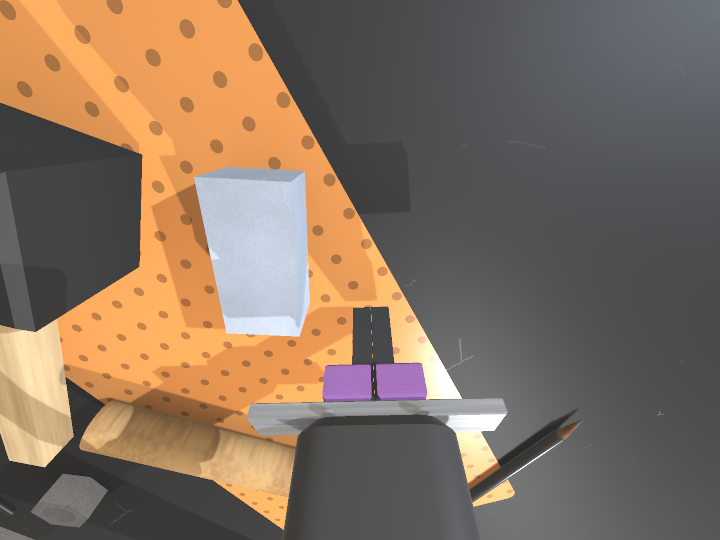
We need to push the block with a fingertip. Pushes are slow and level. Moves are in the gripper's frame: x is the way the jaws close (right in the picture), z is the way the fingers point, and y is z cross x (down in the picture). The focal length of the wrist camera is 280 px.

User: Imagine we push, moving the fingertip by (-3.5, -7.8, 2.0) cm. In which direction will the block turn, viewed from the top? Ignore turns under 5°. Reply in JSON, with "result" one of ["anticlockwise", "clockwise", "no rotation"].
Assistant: {"result": "anticlockwise"}
